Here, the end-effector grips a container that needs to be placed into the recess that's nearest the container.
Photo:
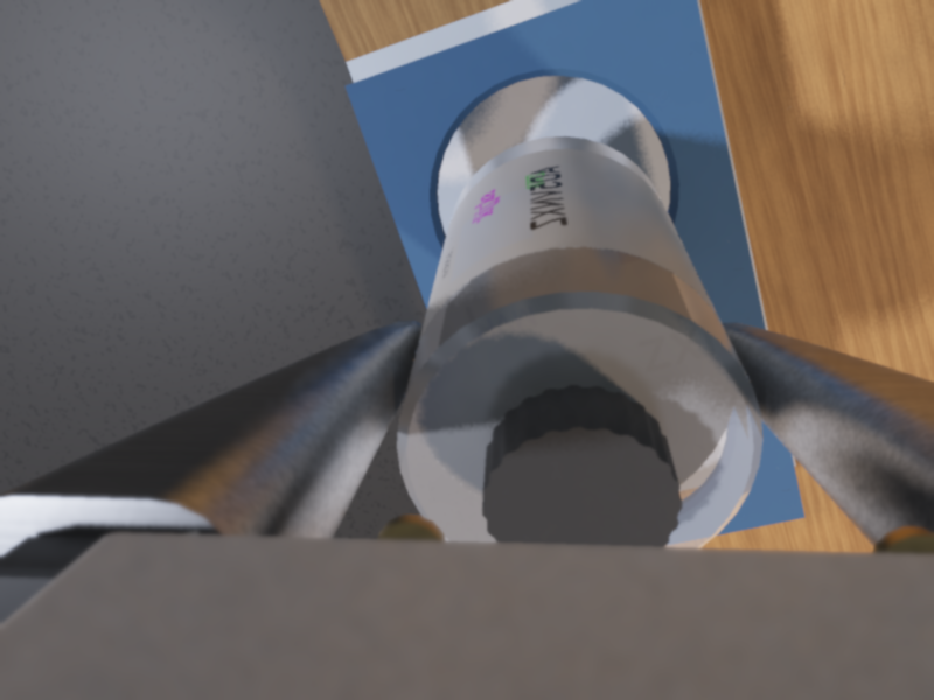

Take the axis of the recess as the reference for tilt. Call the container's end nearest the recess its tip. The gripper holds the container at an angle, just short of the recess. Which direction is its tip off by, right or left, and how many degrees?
Left, 2 degrees
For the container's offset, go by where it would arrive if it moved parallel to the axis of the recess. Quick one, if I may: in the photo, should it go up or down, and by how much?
Up, 9 mm
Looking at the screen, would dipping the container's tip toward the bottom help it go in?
Yes
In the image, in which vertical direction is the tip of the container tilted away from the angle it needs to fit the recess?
Up
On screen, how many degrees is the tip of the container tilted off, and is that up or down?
7°, up
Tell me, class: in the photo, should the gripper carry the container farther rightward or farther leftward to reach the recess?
It should carry it farther leftward.
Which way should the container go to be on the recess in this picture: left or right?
left
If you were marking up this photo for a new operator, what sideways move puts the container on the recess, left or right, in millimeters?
Left, 2 mm
